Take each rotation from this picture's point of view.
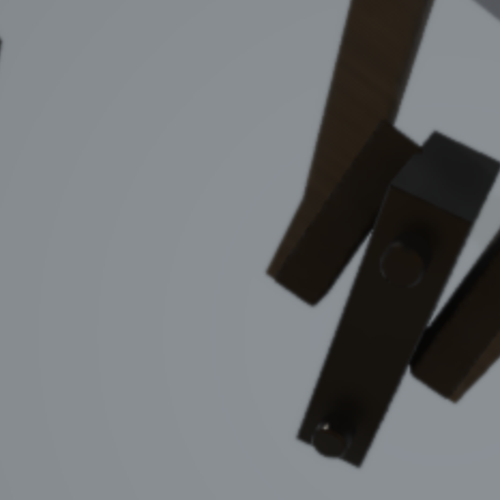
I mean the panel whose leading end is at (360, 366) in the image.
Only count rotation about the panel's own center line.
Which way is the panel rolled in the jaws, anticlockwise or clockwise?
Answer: Anticlockwise
